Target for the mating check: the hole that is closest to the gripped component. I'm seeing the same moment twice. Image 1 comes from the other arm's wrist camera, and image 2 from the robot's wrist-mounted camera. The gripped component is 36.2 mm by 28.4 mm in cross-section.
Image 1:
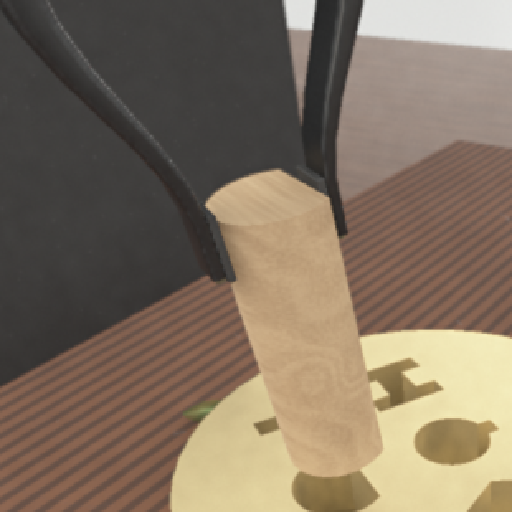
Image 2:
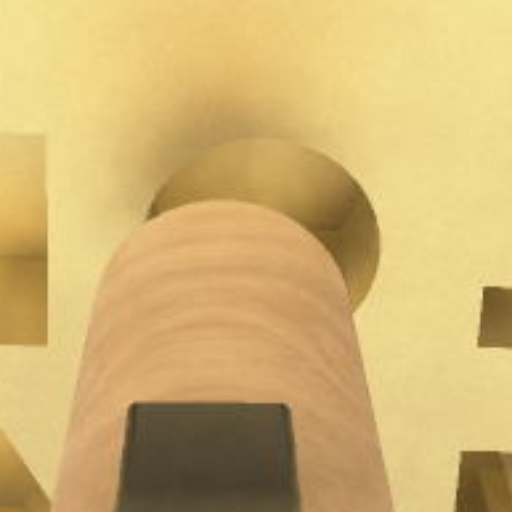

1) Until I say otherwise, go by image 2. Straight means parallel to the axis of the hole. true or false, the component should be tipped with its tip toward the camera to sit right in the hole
true

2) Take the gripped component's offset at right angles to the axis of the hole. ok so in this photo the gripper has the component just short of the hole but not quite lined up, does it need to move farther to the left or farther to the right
farther to the right

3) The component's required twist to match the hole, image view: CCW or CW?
CW

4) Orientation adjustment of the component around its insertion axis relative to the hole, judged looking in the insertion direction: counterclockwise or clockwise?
clockwise
